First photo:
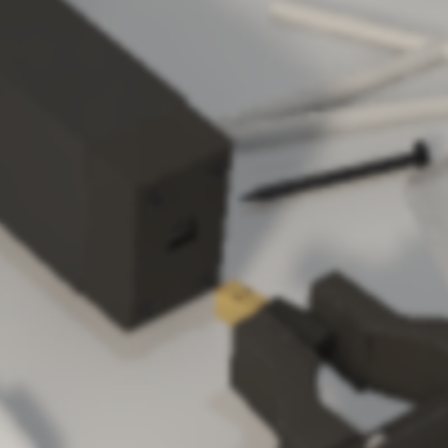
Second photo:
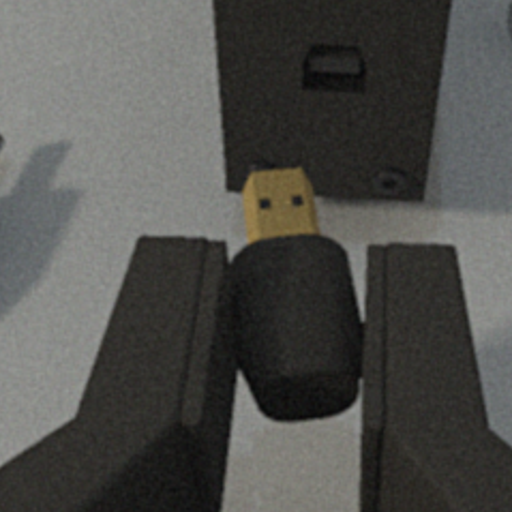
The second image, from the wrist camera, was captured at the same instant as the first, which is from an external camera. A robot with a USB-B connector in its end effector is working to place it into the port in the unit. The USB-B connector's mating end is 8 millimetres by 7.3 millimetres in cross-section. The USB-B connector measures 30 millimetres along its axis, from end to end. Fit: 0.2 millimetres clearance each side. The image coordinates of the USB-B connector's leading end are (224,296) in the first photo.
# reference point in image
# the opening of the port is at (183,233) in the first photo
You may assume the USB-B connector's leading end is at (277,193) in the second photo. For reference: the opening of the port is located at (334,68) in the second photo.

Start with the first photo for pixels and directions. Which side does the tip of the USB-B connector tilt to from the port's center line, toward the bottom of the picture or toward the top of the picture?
down
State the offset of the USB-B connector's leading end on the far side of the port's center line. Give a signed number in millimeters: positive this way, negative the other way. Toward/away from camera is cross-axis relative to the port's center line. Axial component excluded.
-3
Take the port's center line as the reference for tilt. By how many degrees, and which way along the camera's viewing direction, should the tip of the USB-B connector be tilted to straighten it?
3° away from the camera
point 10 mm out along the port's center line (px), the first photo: (210,256)
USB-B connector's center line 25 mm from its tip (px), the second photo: (302,360)
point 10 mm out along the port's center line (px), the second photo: (331,120)
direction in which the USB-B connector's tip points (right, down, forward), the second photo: [-0.17, -0.69, 0.70]
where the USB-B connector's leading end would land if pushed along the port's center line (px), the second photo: (290,70)
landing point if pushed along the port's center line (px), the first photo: (164,244)
